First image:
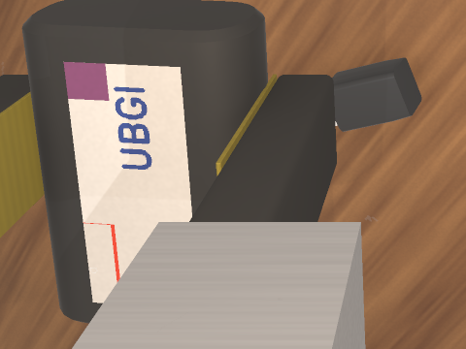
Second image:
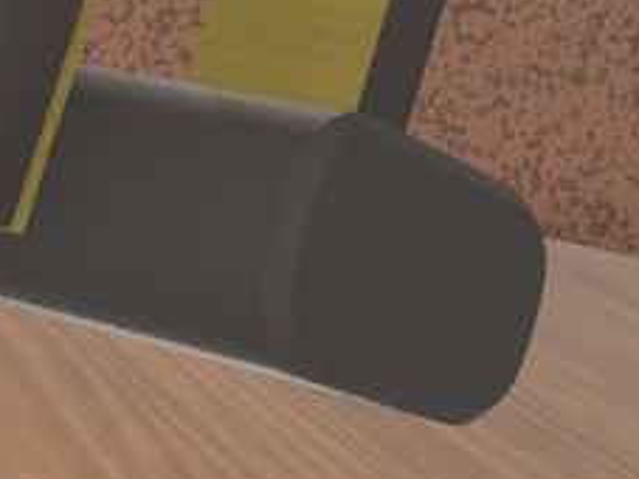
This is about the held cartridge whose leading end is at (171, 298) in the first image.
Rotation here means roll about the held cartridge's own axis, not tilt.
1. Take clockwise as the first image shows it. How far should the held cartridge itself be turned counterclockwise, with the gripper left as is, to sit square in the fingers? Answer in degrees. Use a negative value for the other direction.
4
